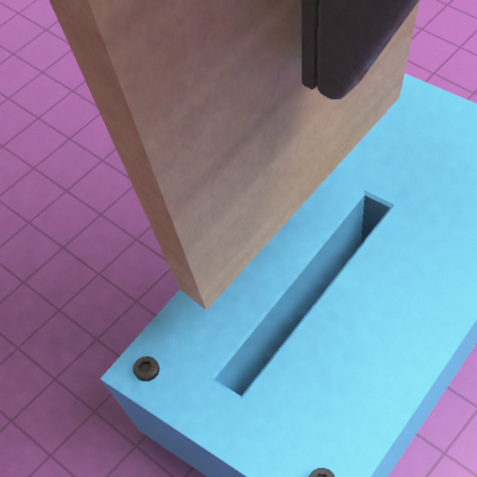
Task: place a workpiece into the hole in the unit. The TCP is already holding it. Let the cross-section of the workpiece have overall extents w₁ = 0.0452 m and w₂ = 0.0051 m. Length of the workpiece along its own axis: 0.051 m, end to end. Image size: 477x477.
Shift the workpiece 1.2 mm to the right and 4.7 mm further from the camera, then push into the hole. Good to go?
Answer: No. That move goes the wrong way. Tilt the workpiece's tail end 10 degrees further from the camera, pivoting on its leading end. Twist it 5 degrees anticlockwise, as seen from its tail end. Move the workpiece 1.2 mm to the right and 4.7 mm nearer to the camera. Then guide it straight in.
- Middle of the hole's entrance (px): (307, 286)
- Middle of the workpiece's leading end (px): (293, 190)
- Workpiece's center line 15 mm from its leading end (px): (291, 119)
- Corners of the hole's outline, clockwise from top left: (364, 192), (390, 205), (240, 395), (213, 377)
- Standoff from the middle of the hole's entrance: 17.6 mm
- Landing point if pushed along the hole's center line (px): (299, 264)
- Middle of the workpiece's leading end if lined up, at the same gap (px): (303, 215)
